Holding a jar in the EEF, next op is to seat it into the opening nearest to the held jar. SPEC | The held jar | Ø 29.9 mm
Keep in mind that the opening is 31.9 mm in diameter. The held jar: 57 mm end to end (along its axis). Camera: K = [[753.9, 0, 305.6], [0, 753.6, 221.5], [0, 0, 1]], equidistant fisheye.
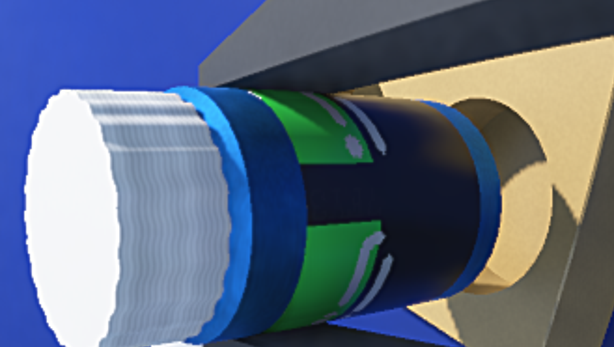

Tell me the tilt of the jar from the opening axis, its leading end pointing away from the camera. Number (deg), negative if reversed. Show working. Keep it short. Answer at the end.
If it were straight, the jar would be seen about 46° from end-on
It's seen about 42° from end-on
Its back end leans 46 - 42 = 4° nearer to the camera, so its leading end points further from the camera
So: 4

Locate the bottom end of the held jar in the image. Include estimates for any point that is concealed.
(430, 200)

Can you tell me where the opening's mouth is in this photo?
(473, 196)

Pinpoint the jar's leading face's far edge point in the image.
(371, 201)

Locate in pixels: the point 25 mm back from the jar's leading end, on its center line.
(300, 208)

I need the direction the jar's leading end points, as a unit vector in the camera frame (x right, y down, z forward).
[0.78, -0.06, 0.62]

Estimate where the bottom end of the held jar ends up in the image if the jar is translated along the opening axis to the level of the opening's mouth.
(478, 199)

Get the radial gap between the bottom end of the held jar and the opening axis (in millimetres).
1.1 mm
